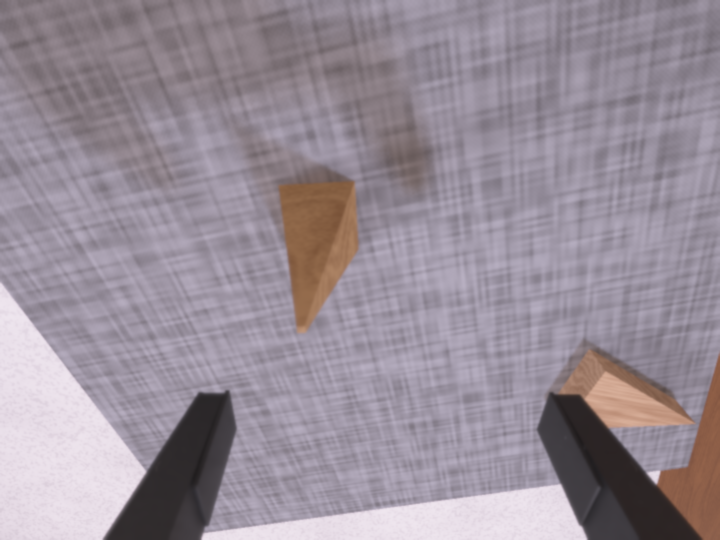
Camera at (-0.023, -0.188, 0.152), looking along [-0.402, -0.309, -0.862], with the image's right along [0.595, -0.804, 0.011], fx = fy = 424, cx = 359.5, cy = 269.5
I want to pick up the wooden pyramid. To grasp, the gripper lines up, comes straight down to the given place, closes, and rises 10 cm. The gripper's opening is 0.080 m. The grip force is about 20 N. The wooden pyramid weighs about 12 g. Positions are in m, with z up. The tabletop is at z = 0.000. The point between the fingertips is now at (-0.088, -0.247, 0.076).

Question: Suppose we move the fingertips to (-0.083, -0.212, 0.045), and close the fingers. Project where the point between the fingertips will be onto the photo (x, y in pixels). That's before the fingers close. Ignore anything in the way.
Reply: (300, 268)

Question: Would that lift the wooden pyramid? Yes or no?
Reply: Yes
